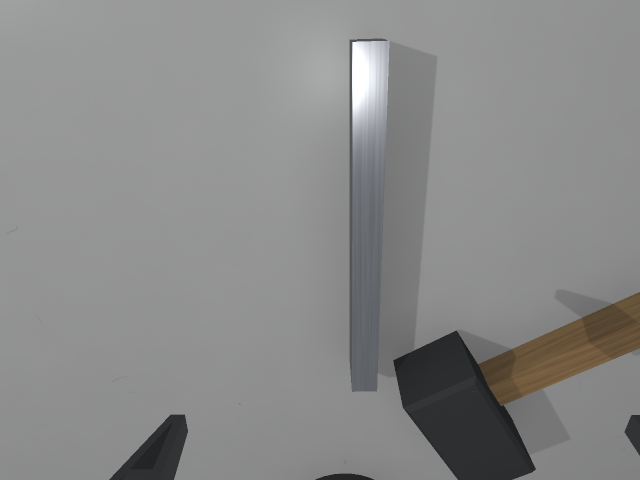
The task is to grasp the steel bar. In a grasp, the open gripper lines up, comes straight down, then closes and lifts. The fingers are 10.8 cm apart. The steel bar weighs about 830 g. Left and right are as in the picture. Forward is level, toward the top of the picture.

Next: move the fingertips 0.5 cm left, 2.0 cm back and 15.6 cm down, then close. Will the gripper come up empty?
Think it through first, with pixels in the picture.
Open fingertips: (256, 229) and (442, 229)
Their height above the table: 1.8 cm
Way in: clear.
The fingers overlap it by 1.1 cm from their tips.
Width at the pads: 1.8 cm
Once gripped, the pads press on it head-on.
Weight: about 830 g
Center of mass: (365, 238), 0.7 cm horizontally from the middle of where it's gripped
The pads can hold that.
Answer: No
